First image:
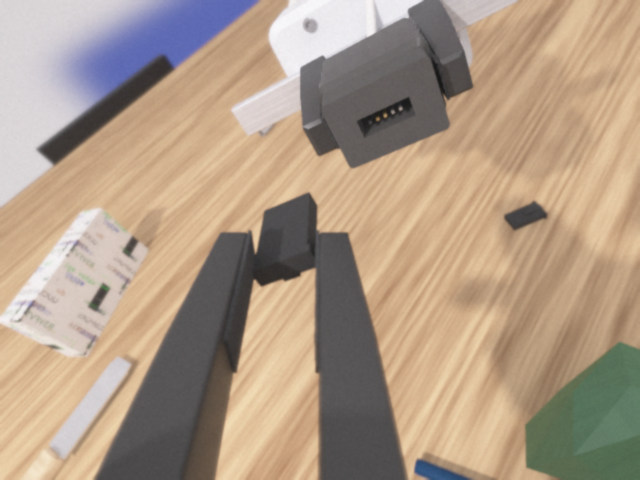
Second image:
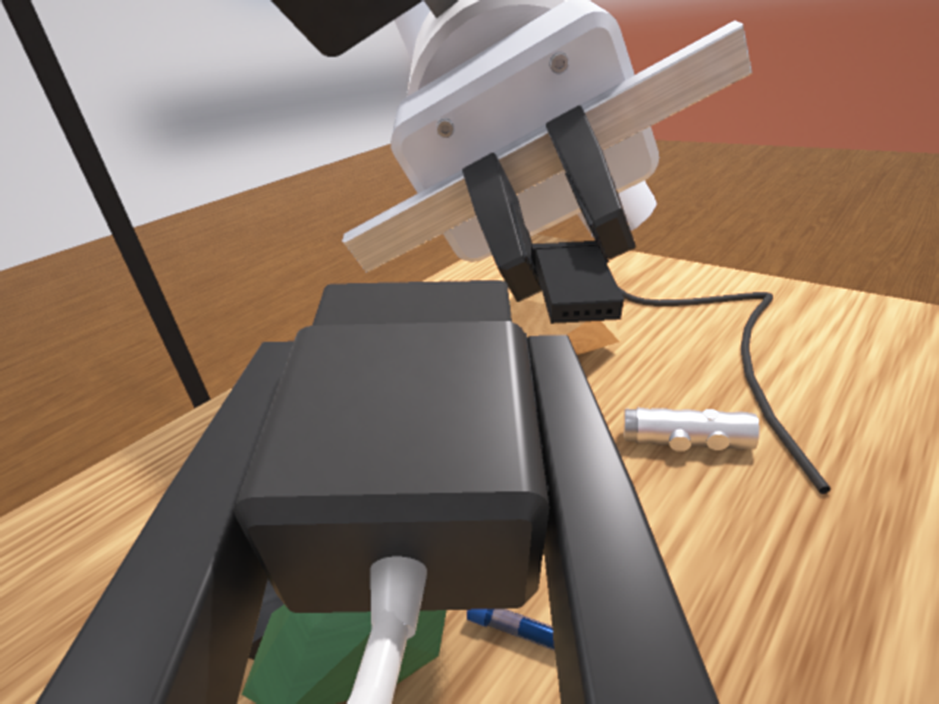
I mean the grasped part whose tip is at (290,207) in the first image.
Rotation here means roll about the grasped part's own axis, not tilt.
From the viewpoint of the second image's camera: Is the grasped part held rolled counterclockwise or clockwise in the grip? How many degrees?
26 deg clockwise

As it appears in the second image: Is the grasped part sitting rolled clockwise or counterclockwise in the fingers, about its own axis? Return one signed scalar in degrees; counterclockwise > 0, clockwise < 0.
-26

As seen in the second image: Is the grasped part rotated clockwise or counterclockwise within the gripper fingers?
clockwise

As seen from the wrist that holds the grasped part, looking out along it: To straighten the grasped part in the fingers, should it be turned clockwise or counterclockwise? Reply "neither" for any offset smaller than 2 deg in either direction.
clockwise
